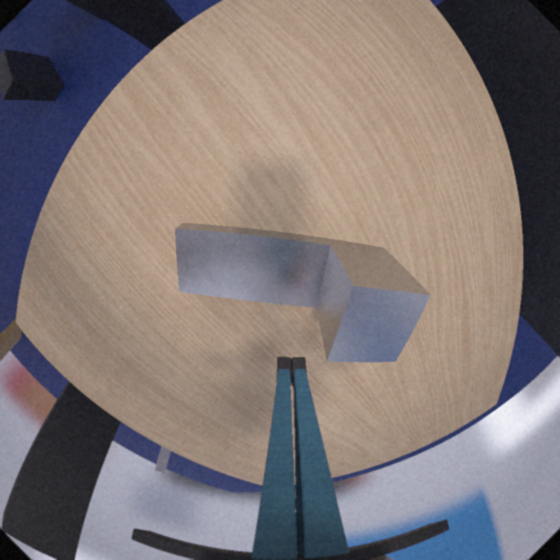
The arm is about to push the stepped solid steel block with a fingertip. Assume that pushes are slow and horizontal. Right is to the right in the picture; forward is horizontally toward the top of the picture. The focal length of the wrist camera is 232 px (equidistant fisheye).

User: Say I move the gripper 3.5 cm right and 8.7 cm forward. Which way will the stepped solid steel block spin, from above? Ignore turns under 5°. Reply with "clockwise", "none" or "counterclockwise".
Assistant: none
